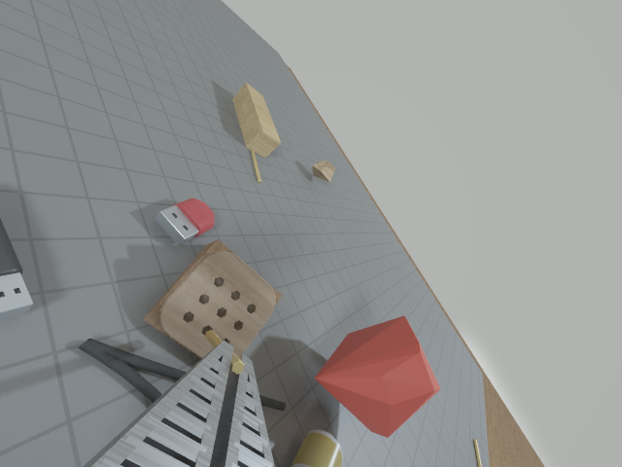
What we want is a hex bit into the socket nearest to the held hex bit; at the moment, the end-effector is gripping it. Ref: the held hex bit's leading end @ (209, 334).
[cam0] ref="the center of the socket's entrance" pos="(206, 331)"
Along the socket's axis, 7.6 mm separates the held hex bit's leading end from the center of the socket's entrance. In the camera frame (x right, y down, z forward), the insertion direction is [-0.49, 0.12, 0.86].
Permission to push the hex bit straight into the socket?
Yes. It's lined up and straight, so guide it straight in.
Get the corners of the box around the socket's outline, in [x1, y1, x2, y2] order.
[201, 325, 212, 336]
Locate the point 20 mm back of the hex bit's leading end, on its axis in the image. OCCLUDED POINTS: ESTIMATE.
(219, 345)
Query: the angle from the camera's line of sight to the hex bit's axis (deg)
16
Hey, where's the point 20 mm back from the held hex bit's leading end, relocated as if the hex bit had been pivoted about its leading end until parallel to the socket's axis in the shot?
(219, 345)
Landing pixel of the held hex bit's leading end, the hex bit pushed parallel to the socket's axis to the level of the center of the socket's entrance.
(206, 330)
